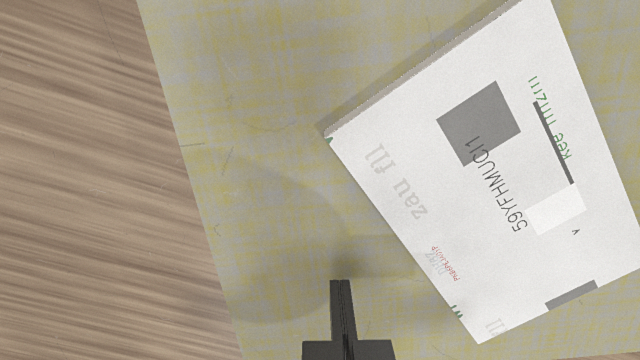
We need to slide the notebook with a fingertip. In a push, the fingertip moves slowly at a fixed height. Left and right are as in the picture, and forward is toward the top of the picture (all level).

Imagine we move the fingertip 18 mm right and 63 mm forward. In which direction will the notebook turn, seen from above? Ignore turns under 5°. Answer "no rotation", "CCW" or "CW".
CW
